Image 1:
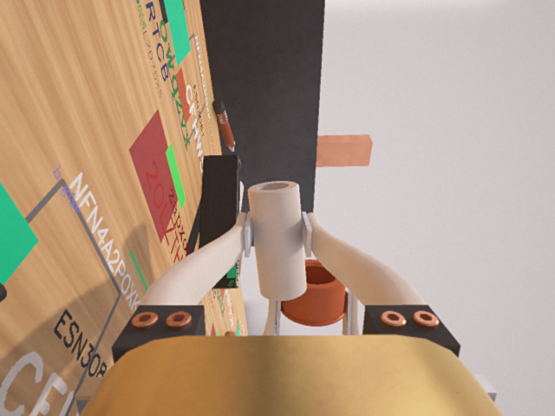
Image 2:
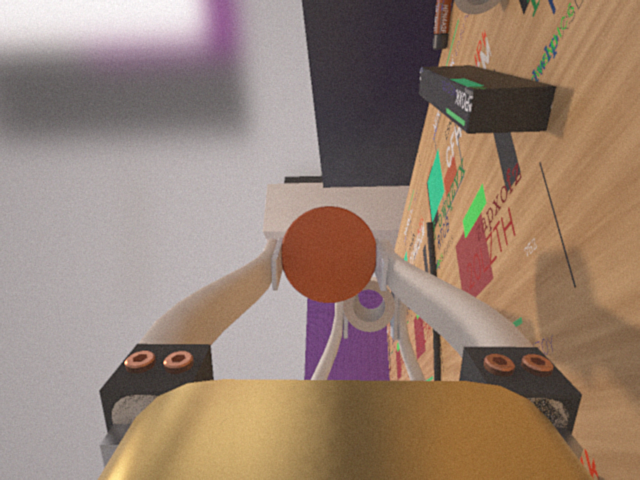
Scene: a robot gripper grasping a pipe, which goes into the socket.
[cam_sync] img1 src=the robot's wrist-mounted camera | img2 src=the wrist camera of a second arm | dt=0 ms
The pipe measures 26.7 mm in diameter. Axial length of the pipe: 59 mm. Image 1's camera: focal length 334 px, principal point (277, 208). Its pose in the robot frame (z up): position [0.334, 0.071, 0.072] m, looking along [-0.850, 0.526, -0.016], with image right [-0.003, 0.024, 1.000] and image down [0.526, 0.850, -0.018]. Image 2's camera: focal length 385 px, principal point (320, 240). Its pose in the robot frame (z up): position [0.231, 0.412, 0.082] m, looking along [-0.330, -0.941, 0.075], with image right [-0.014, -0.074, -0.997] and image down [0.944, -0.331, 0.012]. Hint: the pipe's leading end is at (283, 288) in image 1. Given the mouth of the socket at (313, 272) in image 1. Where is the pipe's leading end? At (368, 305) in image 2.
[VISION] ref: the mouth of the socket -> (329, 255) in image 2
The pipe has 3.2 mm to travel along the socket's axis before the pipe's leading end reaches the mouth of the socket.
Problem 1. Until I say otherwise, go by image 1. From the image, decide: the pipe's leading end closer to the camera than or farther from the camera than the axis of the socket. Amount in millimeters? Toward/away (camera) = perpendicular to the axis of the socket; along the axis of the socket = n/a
28 mm closer
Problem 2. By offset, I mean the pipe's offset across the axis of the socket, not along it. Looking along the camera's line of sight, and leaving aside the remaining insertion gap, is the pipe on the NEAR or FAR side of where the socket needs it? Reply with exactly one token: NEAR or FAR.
NEAR
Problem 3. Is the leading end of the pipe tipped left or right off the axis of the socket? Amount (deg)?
6 degrees right
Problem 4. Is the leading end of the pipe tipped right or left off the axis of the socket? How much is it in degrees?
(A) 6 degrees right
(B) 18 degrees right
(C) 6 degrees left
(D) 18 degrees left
A
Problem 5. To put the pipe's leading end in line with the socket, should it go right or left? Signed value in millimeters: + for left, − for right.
-18
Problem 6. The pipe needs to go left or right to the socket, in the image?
Right
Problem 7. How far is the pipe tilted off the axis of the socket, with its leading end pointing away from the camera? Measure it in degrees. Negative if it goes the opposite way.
1
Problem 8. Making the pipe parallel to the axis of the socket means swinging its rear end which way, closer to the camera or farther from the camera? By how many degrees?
1 degree farther
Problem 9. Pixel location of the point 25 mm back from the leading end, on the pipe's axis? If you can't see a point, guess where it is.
(279, 247)
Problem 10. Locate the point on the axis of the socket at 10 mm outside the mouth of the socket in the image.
(314, 258)
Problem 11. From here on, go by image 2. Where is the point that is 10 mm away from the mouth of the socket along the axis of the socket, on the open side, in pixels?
(329, 255)
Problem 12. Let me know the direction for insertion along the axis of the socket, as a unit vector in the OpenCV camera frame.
[-0.04, -0.05, -1.00]
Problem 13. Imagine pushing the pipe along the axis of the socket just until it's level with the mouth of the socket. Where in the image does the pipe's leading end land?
(369, 306)
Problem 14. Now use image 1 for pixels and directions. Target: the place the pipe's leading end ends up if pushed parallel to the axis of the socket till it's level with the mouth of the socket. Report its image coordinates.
(283, 293)
